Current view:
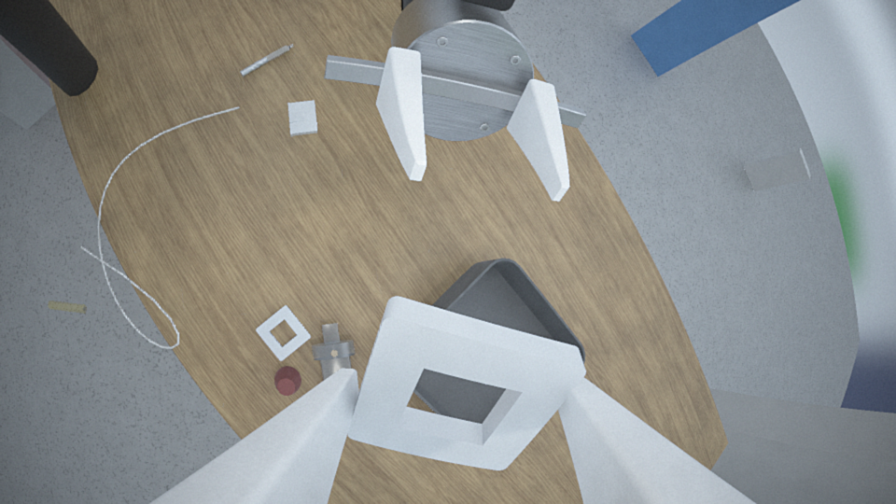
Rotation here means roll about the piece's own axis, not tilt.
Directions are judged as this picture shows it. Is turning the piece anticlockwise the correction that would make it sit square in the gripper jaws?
yes
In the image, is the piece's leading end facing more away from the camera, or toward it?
away
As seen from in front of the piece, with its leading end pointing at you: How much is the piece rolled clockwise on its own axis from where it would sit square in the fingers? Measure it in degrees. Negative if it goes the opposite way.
-19.9
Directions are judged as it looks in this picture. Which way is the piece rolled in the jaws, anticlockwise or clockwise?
clockwise
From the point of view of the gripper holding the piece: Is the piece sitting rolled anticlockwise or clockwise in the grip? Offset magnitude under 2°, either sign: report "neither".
clockwise
